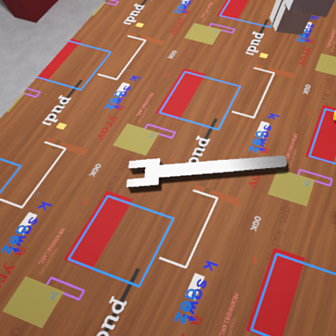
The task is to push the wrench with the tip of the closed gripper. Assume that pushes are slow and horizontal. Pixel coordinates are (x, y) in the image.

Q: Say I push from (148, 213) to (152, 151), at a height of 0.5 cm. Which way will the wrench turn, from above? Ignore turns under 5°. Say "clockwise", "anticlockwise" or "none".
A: clockwise
